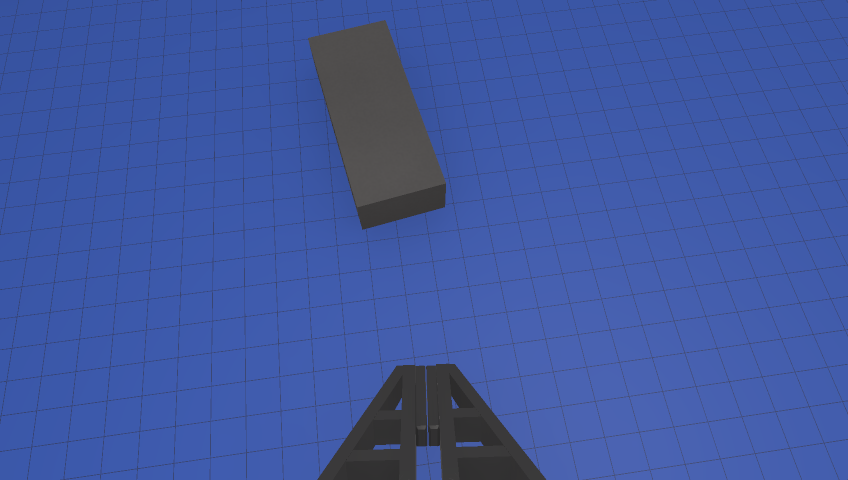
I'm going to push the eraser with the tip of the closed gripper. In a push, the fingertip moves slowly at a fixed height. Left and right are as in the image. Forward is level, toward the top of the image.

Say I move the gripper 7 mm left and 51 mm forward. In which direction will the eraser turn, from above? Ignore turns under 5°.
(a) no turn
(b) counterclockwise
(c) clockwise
a
